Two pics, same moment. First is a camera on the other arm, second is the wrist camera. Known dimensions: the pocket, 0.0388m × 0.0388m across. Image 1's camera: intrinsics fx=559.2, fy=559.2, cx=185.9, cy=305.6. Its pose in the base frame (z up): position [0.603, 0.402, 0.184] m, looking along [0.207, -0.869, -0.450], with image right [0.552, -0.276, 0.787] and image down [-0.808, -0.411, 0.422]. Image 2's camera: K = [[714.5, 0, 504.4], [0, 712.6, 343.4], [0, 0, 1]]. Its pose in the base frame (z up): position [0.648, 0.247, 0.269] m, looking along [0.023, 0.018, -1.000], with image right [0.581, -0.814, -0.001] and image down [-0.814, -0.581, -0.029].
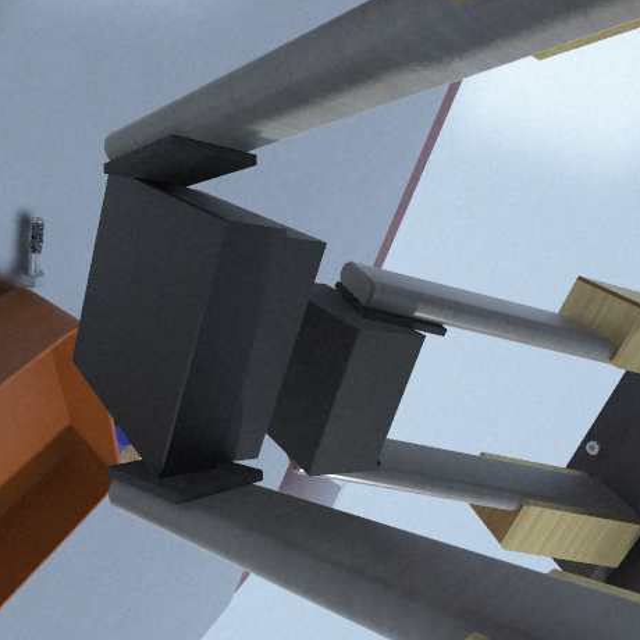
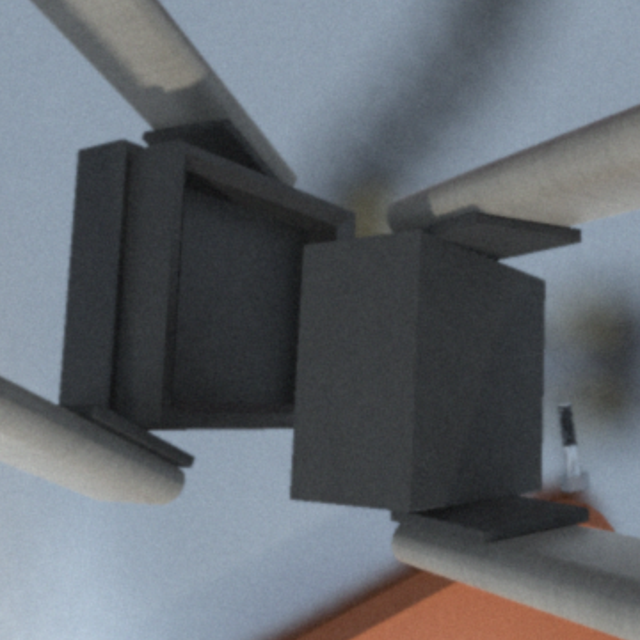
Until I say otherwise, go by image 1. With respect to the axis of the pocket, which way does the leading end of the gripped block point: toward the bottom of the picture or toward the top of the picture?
up
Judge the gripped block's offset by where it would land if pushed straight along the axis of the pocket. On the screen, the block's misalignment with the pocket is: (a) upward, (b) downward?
(b) downward
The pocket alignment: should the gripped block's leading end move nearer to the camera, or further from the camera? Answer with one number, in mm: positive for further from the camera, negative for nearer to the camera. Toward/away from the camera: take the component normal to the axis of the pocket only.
-7
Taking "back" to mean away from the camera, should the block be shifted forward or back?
forward
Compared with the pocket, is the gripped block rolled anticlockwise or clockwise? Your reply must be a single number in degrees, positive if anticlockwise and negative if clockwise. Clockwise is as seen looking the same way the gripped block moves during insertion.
-1
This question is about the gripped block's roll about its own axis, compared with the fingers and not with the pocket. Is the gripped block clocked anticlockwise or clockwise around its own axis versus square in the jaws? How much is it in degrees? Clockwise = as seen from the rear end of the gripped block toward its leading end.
clockwise, 5 degrees
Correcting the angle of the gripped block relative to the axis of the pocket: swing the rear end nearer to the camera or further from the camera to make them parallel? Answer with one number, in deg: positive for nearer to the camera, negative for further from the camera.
-3
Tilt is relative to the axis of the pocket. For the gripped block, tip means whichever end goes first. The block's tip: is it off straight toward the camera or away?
Away, by 3°.
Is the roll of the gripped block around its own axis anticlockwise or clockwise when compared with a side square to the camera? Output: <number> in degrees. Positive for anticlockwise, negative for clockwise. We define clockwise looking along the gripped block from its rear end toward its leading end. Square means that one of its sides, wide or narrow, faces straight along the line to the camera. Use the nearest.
26
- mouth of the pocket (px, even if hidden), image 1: (226, 311)
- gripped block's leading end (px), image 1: (285, 369)
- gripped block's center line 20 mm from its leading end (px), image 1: (342, 370)
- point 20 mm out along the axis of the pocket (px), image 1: (291, 315)
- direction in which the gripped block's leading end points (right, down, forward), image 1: [-0.87, -0.08, -0.48]
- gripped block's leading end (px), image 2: (379, 378)
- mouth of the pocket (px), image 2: (274, 300)
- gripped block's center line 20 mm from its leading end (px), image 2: (477, 377)
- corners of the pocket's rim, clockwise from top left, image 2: (194, 167), (344, 225), (338, 405), (181, 400)
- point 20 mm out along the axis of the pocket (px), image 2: (360, 293)
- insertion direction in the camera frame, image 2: [-0.90, 0.04, 0.44]
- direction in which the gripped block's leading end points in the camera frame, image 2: [-0.86, 0.03, 0.50]
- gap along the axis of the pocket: 24 mm
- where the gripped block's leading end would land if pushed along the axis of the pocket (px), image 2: (273, 380)
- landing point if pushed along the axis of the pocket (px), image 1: (208, 370)
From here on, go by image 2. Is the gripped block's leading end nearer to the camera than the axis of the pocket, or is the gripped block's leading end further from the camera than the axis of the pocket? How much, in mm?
nearer, 2 mm
